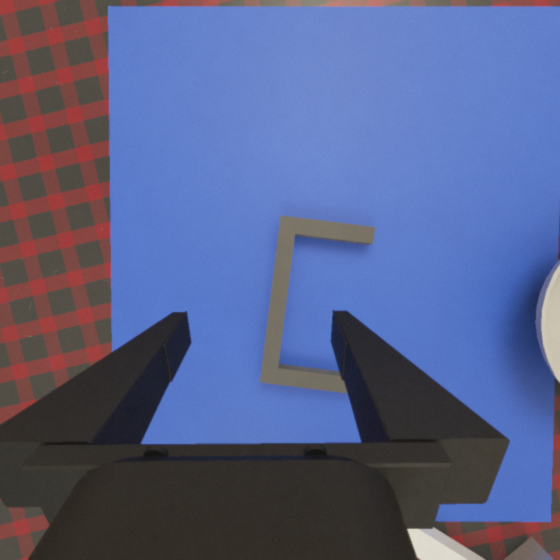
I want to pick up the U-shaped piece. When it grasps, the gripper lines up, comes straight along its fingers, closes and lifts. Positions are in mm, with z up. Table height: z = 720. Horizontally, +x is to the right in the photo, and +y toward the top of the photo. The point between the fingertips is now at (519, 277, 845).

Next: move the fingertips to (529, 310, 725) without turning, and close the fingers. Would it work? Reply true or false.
true

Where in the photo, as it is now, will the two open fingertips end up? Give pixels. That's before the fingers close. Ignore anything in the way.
(242, 264) and (318, 264)

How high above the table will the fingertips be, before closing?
5 mm
